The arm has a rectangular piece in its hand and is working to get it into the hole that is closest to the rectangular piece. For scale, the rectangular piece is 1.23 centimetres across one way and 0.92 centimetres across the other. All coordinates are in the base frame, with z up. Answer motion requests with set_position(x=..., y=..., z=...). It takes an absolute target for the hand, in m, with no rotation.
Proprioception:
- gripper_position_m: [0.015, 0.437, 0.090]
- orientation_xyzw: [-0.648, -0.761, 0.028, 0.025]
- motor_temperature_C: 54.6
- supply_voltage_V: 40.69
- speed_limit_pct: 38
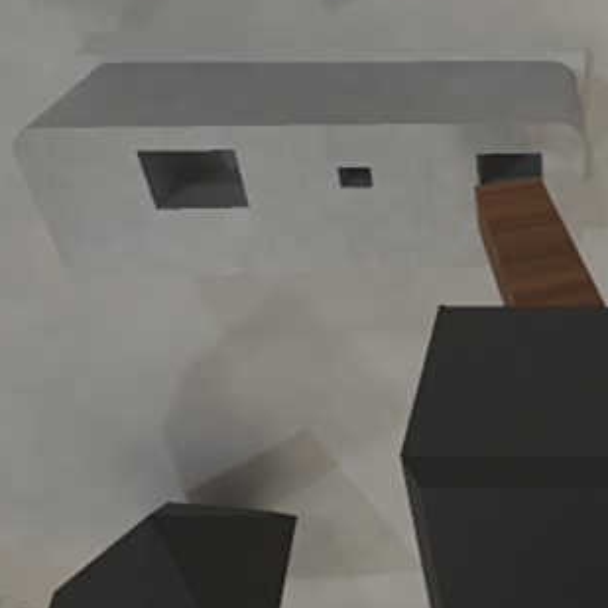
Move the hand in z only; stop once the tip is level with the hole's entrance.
set_position(x=0.015, y=0.437, z=0.081)
